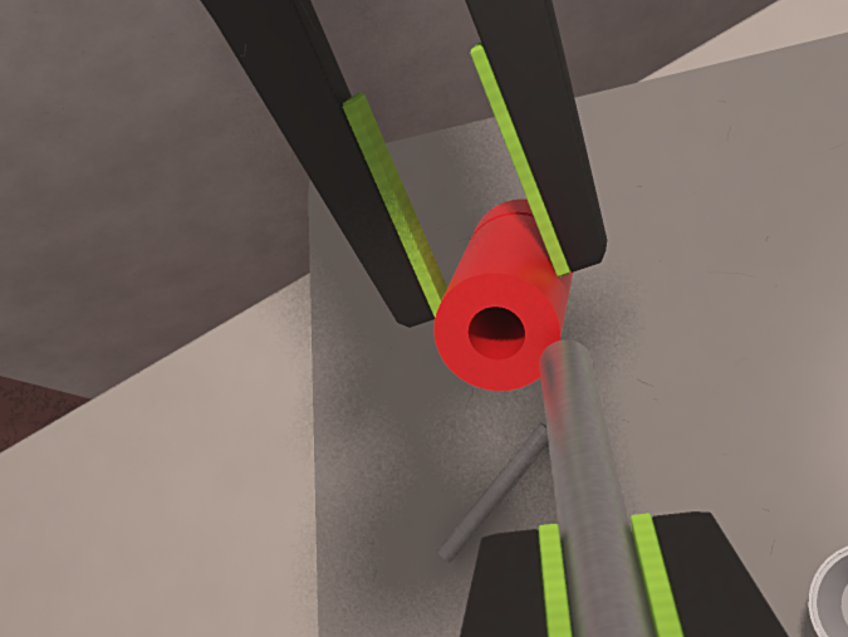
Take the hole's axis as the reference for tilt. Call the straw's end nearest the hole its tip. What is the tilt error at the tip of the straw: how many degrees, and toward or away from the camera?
2° away from the camera
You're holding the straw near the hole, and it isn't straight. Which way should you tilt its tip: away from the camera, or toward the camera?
toward
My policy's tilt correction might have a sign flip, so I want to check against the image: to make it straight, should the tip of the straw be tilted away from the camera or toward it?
The tip should be tilted toward the camera.
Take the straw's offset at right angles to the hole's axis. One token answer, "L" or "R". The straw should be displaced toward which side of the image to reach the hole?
L
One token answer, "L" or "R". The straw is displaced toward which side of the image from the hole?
R
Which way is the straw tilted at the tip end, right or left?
Left
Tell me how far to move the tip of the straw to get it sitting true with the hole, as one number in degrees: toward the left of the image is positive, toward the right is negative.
-8°
